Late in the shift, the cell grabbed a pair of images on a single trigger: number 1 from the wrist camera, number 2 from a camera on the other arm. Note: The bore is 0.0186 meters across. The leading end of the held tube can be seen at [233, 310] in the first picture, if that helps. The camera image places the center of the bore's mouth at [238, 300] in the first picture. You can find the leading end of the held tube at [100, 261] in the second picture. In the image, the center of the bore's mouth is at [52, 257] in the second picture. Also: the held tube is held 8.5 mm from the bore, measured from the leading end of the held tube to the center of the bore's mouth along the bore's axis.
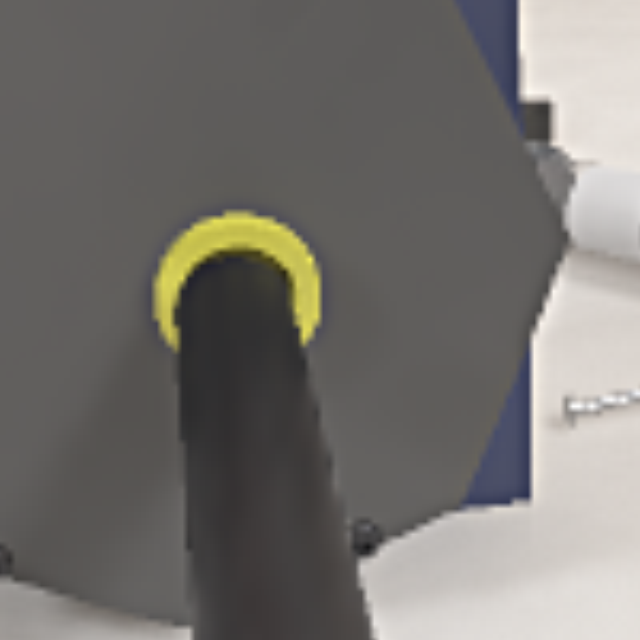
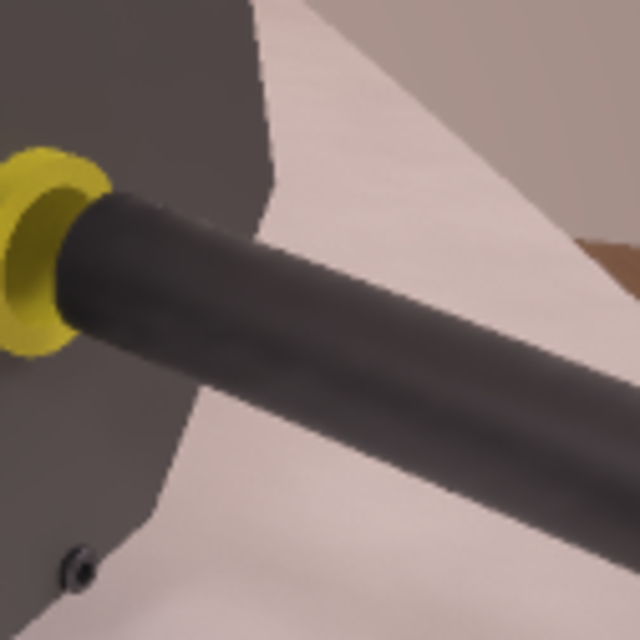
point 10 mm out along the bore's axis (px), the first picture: [240, 323]
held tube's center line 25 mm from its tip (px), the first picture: [244, 384]
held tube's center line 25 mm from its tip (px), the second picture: [265, 326]
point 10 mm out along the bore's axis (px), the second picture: [112, 277]
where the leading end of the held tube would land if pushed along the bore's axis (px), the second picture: [49, 244]
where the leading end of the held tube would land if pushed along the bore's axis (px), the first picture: [232, 290]
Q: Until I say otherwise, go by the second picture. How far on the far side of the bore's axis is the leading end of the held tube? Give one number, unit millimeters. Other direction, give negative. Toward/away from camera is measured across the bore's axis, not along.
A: -1.4
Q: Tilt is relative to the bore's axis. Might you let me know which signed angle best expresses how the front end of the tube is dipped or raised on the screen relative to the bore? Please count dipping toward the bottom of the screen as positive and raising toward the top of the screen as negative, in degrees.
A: -3°
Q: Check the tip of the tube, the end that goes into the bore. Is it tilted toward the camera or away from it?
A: Toward the camera
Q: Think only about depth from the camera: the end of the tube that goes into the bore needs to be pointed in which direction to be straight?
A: Away from the camera
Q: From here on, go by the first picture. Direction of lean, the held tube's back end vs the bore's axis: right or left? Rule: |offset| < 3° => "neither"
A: neither
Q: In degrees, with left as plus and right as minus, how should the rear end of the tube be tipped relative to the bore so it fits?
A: +2°
